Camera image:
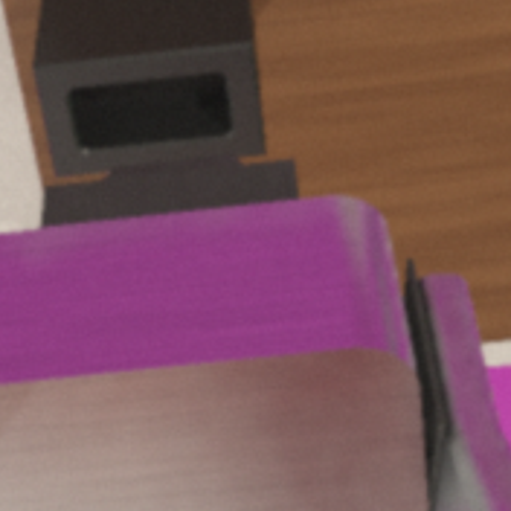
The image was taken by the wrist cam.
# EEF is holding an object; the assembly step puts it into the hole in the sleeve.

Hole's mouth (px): (151, 113)
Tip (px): (176, 179)
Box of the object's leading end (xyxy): [115, 153, 236, 205]
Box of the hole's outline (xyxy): [67, 73, 233, 153]
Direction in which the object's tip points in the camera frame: [-0.02, -0.48, 0.87]
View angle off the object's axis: 38°
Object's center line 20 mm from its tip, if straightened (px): (177, 322)
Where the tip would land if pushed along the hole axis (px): (175, 98)
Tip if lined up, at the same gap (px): (150, 195)

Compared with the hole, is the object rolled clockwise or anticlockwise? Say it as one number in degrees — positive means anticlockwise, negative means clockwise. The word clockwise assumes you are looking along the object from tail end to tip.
0

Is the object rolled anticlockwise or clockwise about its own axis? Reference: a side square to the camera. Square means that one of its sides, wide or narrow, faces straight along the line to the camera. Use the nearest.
Anticlockwise

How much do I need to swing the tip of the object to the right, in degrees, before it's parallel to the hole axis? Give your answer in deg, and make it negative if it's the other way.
0

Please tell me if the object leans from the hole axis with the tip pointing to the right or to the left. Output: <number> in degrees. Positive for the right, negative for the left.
0

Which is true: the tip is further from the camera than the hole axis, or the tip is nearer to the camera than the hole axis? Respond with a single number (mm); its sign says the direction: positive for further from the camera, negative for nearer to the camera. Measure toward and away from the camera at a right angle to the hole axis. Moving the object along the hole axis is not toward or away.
-2

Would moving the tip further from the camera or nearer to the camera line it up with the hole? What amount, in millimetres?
2 mm further

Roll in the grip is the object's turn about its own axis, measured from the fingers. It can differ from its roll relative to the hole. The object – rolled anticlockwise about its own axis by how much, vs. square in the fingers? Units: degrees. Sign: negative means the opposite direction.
+8
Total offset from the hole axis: 3 mm
